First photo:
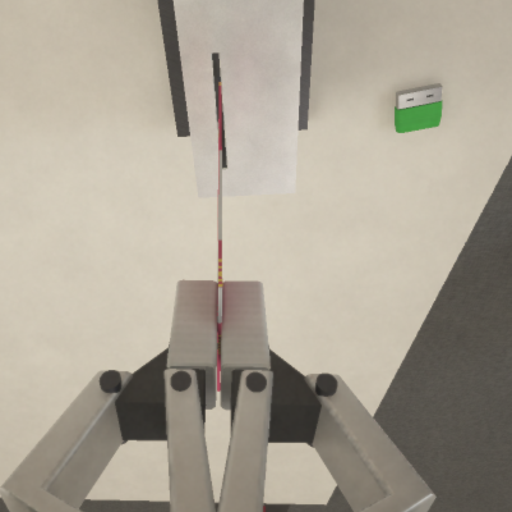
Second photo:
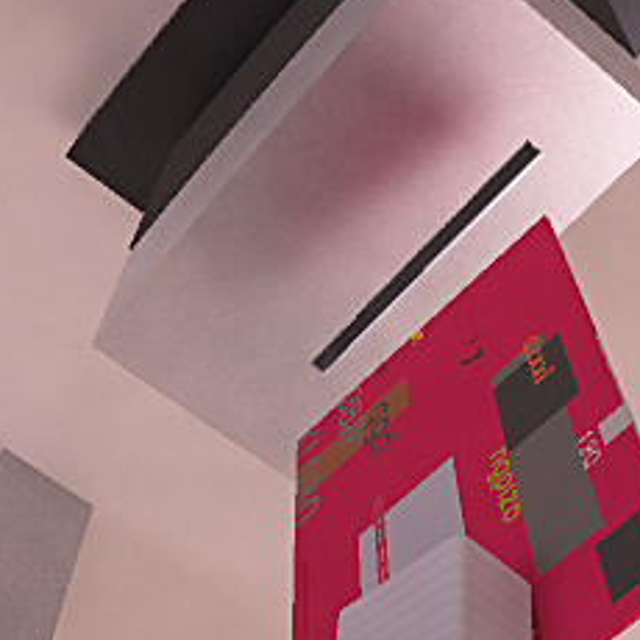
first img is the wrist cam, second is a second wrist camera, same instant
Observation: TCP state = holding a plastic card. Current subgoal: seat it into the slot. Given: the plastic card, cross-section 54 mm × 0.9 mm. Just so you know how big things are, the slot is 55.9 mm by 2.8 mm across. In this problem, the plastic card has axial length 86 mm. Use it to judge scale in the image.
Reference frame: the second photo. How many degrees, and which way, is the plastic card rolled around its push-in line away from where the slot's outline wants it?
5° clockwise.
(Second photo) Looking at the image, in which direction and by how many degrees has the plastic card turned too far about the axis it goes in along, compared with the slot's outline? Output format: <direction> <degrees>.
clockwise 5
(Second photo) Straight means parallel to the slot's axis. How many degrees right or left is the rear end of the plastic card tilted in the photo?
4° right.
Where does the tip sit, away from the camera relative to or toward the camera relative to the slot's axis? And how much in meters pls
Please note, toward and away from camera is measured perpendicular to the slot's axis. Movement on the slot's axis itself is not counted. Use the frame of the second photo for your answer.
away, 0.0005 m
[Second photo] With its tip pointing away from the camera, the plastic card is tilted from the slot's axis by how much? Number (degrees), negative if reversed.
4
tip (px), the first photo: (219, 141)
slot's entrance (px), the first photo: (220, 116)
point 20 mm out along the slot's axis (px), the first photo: (219, 140)
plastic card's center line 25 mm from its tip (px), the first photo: (219, 185)
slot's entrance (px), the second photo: (420, 263)
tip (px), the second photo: (418, 333)
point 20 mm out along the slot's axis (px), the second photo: (420, 324)
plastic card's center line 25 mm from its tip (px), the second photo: (430, 416)
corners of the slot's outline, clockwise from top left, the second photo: (527, 143), (540, 154), (323, 373), (311, 365)
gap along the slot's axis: 0.0218 m
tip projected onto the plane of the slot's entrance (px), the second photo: (418, 266)
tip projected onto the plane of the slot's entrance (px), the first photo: (219, 114)
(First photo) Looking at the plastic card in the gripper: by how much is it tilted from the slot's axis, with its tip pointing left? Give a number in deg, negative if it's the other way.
0
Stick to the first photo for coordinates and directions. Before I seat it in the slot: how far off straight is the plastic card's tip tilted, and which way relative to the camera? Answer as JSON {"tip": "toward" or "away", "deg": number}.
{"tip": "toward", "deg": 5}
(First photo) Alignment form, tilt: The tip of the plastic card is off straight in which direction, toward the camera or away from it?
The tip is off straight by 5° toward the camera.
